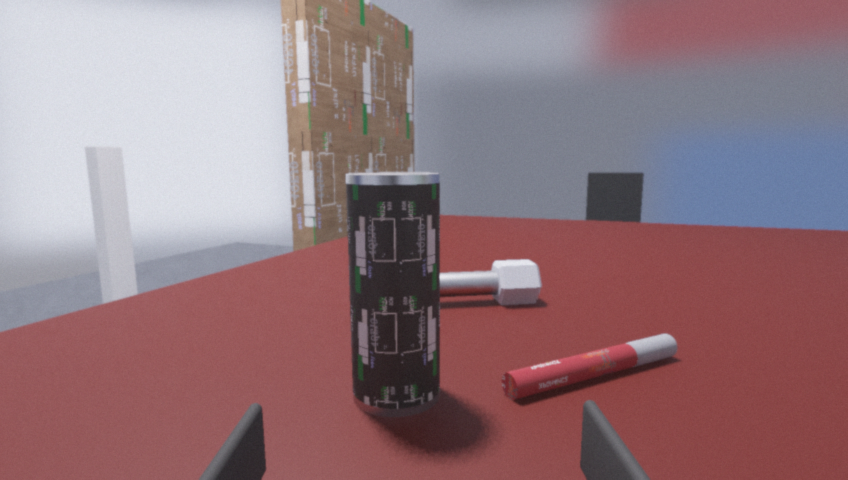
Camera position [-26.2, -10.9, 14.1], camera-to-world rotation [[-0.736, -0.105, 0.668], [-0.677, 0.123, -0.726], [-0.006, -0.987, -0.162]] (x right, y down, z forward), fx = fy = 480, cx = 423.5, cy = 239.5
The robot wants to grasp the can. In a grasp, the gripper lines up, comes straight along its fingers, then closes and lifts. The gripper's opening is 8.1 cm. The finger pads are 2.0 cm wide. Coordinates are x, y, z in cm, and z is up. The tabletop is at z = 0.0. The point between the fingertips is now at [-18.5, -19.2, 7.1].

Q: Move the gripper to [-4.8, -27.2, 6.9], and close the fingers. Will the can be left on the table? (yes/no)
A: yes

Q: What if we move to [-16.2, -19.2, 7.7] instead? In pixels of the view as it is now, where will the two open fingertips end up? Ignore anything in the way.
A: [223, 389] and [506, 387]

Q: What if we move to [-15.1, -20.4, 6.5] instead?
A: [245, 400] and [497, 398]

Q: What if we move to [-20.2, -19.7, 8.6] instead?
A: [316, 397] and [662, 394]

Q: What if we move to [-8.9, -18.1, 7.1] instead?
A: [106, 353] and [324, 351]

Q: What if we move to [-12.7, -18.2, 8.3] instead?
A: [138, 348] and [395, 346]

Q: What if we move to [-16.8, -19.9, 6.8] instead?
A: [256, 417] and [535, 415]
